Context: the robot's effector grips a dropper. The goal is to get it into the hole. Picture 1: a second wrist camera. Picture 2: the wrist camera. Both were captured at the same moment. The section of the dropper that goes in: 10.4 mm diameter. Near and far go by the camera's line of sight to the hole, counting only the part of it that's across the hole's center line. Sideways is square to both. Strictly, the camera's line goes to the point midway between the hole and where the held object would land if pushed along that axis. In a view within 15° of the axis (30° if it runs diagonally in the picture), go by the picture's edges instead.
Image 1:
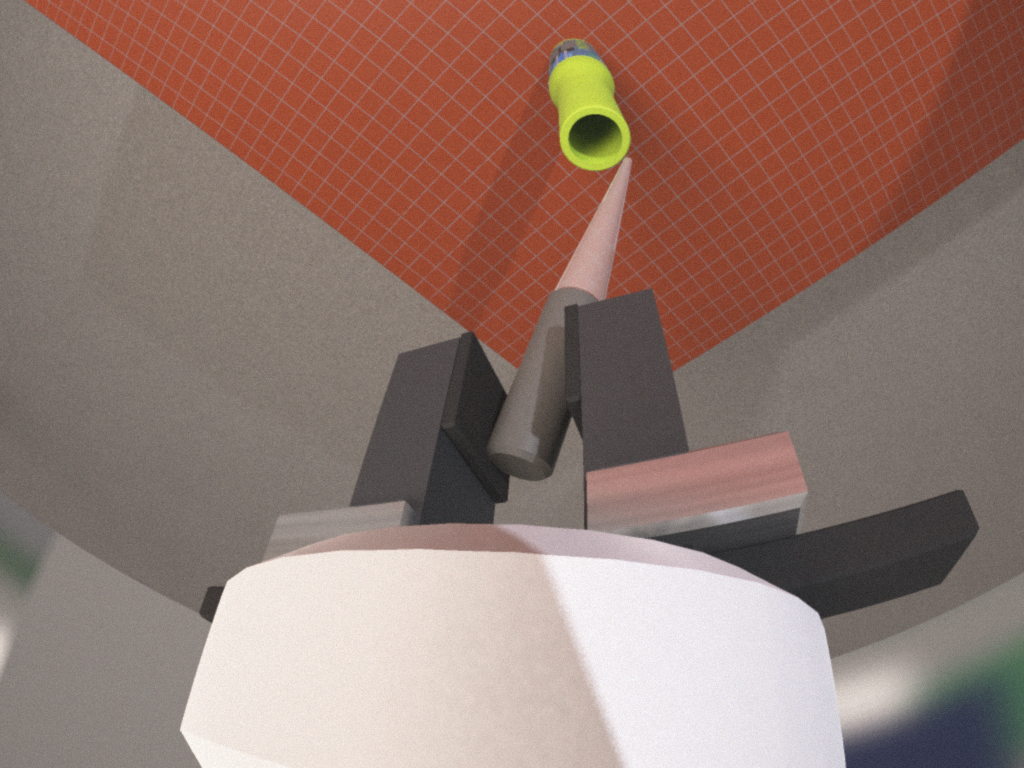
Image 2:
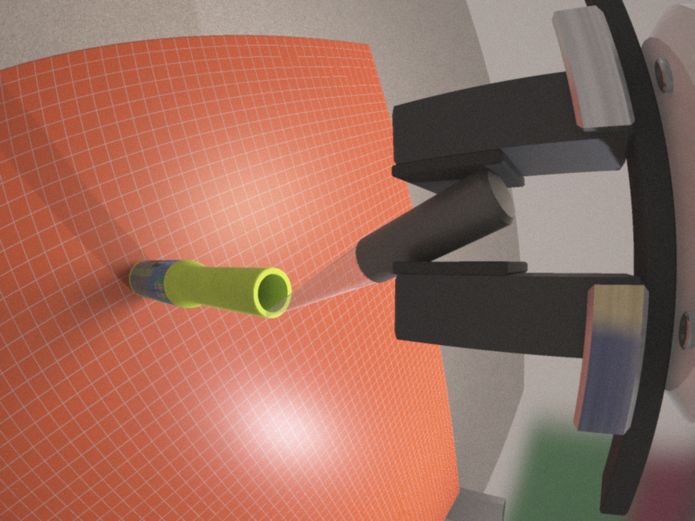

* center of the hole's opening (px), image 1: [595, 139]
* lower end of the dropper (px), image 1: [628, 160]
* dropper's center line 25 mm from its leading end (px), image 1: [608, 217]
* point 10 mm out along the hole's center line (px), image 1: [598, 150]
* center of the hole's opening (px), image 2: [273, 293]
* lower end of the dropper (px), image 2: [268, 313]
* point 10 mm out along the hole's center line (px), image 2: [291, 294]
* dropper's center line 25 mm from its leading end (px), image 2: [306, 294]
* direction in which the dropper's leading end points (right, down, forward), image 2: [-0.63, 0.34, 0.70]
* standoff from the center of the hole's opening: 5 mm
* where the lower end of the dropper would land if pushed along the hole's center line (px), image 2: [259, 312]
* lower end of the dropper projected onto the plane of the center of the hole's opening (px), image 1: [625, 154]
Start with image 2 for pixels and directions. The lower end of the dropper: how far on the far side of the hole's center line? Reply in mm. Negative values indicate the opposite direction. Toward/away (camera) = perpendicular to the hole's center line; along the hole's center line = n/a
-5
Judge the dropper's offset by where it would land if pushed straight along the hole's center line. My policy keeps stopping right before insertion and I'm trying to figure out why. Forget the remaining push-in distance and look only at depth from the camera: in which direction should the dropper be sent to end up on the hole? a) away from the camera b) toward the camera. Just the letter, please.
a
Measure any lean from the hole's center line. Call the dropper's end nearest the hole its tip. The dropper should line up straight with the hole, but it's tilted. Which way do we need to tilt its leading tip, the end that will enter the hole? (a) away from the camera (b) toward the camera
b
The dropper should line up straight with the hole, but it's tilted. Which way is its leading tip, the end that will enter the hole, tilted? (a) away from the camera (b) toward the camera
a
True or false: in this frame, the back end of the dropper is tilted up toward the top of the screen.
True
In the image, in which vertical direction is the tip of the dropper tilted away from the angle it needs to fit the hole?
Down
